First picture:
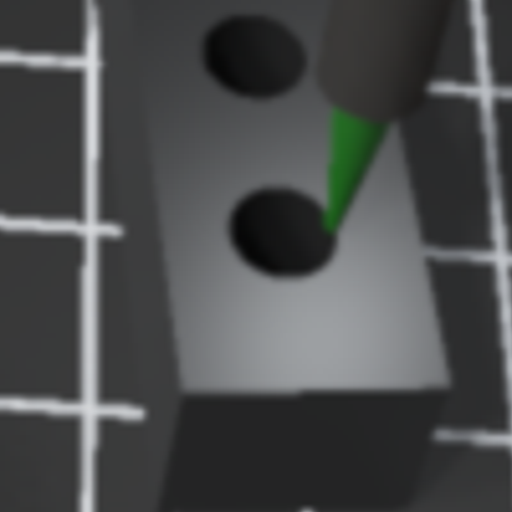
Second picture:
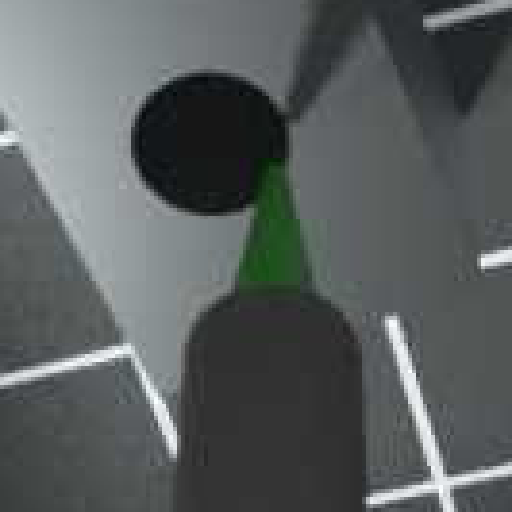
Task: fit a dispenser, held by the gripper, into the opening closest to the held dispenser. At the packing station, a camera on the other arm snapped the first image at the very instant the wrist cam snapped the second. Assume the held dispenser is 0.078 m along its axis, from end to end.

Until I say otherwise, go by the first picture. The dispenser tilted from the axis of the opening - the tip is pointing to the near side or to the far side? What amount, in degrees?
near side, 2 degrees
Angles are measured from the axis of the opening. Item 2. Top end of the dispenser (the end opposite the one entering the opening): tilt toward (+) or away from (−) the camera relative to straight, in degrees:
-2°
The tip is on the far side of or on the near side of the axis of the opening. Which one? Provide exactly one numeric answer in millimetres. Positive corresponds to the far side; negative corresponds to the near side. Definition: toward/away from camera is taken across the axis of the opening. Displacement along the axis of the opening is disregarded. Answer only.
-0.2
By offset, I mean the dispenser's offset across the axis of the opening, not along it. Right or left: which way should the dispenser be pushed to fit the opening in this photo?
It should be pushed to the left.
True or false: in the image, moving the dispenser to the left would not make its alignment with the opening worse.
True
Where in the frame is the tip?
[332, 227]
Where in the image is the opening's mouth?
[282, 232]
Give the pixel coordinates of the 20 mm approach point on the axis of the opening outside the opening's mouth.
[317, 93]
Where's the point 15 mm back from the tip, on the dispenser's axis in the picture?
[361, 117]
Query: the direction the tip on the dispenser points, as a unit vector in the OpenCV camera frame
[-0.04, 0.70, 0.71]
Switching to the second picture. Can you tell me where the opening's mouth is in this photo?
[210, 145]
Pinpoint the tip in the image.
[276, 173]
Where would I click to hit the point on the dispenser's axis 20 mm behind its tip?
[272, 361]
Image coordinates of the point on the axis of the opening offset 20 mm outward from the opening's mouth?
[199, 338]
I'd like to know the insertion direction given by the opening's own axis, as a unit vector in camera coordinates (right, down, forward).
[0.02, -0.68, 0.74]
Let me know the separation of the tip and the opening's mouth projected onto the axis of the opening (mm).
3.1 mm
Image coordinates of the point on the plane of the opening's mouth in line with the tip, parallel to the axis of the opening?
[276, 146]
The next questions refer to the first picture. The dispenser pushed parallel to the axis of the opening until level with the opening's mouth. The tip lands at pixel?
[327, 247]
